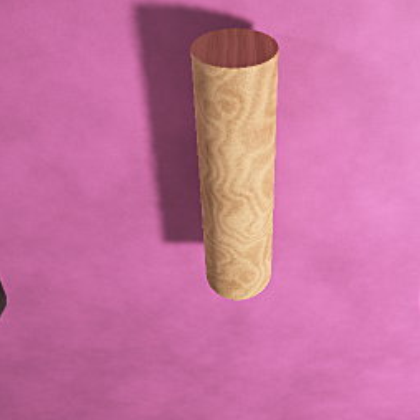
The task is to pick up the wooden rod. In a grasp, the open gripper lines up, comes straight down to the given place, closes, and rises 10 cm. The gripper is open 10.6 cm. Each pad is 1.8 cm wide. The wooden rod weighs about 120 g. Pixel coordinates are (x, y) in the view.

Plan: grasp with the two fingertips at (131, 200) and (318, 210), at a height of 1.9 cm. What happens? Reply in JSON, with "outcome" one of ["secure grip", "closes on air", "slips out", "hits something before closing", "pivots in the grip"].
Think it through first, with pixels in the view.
Way in: clear.
The fingers overlap it by 2.1 cm from their tips.
Width at the pads: 4.0 cm
Once gripped, the pads press on it head-on.
Weight: about 120 g
Center of mass: (237, 174), 2.5 cm horizontally from the middle of where it's gripped
The pads can hold that.
Answer: {"outcome": "secure grip"}
